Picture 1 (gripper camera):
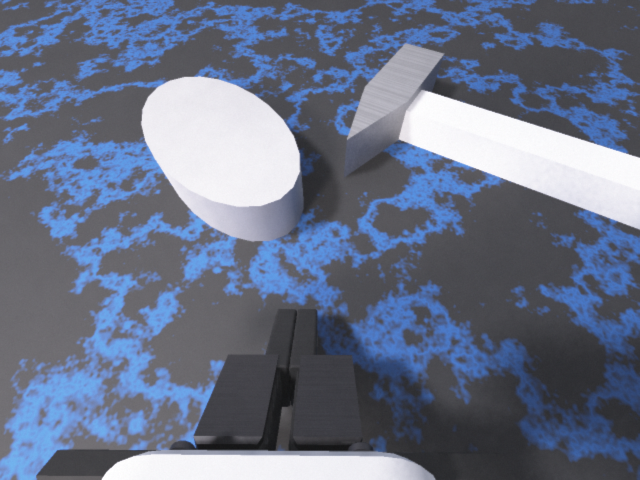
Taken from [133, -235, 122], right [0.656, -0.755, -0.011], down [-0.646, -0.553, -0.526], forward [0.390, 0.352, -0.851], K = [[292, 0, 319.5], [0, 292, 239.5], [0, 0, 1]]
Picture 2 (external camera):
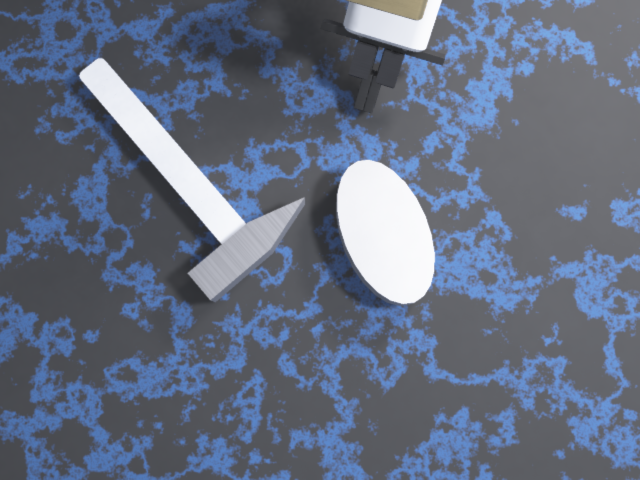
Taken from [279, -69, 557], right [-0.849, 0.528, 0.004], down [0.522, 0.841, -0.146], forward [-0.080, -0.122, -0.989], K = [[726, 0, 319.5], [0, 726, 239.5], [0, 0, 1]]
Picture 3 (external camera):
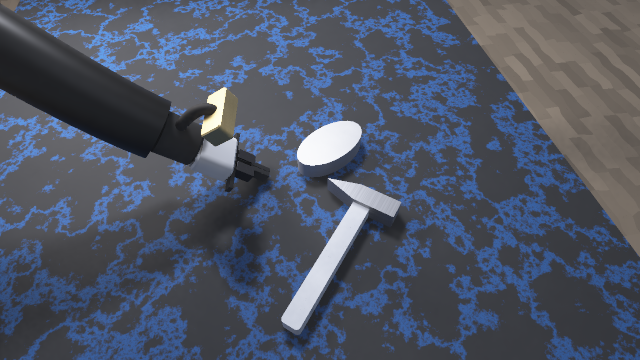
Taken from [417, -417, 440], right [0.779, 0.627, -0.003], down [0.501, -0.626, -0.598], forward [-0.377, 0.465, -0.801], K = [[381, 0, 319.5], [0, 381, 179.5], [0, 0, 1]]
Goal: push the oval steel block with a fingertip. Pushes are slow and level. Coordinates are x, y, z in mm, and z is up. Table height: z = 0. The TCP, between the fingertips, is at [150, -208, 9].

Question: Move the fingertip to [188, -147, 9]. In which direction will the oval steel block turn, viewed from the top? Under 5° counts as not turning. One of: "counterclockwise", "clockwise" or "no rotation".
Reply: counterclockwise

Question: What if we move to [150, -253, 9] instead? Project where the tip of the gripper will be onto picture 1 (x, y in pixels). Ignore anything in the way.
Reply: [397, 416]

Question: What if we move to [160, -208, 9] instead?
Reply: [316, 305]

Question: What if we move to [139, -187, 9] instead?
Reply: [241, 312]
